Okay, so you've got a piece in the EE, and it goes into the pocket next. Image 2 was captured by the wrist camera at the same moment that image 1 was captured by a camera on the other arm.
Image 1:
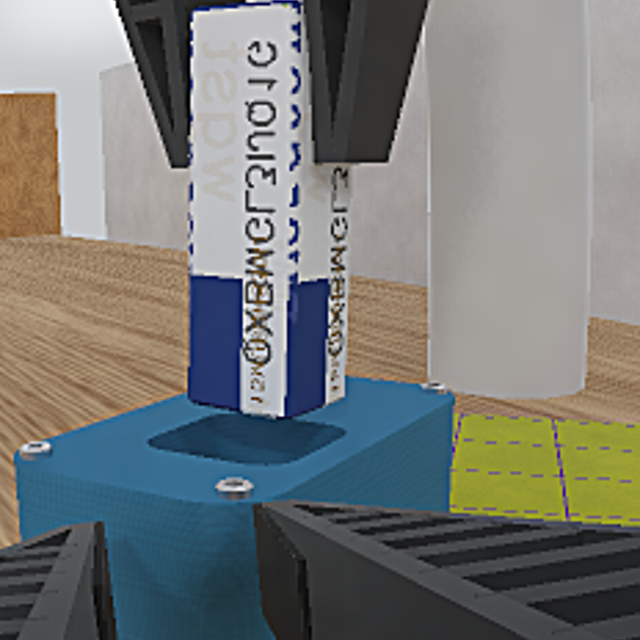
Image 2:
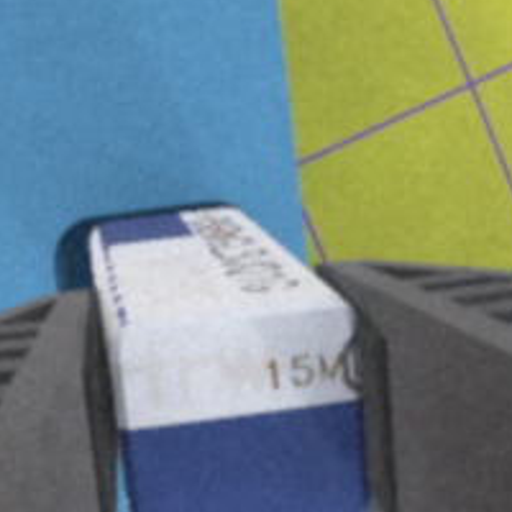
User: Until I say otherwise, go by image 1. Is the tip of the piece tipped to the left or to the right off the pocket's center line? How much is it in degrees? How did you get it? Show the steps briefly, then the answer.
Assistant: Tip at (267, 401)
50 mm back along its center line: (272, 90)
If it were straight, that would be at (261, 90)
The difference has a component of 11.3 px to the right
At about 6.4 px/mm, that's 11.3 / 6.4 = 1.8 mm
Its rear end leans asin(1.8 / 50) = 2° that way, so its tip points to the left
So: Left, 2 deg
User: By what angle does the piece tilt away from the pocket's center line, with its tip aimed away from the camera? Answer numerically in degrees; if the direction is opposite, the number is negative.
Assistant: 0
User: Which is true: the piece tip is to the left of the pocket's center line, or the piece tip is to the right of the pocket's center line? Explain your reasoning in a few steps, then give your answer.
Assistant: Tip at (267, 401), pocket at (248, 436)
Gap along the axis ≈ 5.5 mm
Pushed straight in, it lands at (267, 433)
Its miss has a component of 19.0 px to the right
Scale that way ≈ 6.11 px/mm
Offset = 19.0 / 6.11 = 3.1 mm
So: Right
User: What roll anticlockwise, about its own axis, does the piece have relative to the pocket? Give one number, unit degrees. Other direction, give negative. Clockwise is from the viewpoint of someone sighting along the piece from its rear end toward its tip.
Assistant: -1
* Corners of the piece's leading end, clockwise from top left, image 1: (188, 403), (250, 383), (343, 399), (286, 421)
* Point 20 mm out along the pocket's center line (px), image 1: (246, 314)
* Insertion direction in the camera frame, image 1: [0.03, 0.96, 0.26]
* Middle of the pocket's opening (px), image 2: (163, 309)
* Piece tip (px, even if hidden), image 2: (175, 292)
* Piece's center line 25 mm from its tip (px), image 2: (196, 333)
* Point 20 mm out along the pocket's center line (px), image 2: (172, 345)
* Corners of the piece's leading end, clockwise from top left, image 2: (95, 229), (240, 212), (254, 353), (111, 371)
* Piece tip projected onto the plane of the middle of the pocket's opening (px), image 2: (173, 284)
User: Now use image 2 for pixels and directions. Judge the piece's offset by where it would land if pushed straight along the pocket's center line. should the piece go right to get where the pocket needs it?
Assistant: no
